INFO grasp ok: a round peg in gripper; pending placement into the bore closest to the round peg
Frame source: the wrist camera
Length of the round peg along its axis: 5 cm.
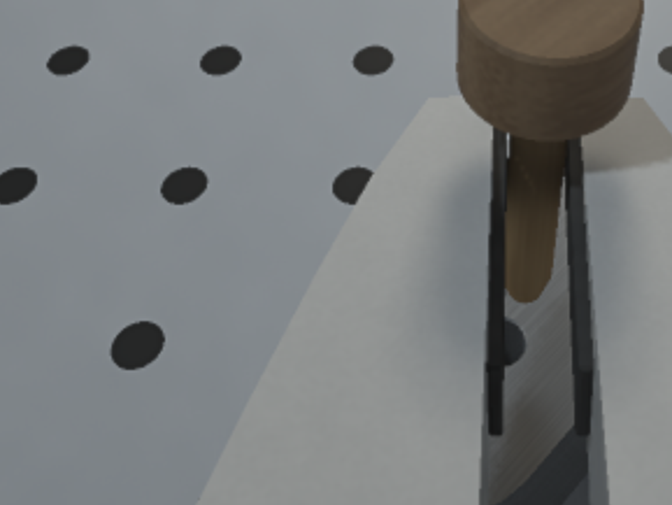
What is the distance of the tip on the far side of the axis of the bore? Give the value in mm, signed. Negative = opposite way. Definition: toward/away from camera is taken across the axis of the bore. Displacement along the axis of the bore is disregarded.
-1
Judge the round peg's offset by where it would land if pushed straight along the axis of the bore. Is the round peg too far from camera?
No
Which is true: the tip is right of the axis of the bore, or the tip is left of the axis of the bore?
Right
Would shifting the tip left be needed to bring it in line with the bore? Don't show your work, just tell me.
Yes
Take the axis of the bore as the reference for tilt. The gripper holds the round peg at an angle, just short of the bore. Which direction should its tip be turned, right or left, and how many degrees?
Right, 3 degrees
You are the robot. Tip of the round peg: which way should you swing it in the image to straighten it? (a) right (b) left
a
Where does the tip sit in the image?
(524, 287)
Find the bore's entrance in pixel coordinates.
(499, 341)
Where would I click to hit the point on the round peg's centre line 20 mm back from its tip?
(533, 186)
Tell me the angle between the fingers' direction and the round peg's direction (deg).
86
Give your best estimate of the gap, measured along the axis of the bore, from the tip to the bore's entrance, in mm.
15
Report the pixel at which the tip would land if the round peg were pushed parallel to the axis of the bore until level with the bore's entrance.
(524, 351)
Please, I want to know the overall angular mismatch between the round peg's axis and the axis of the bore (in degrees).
3
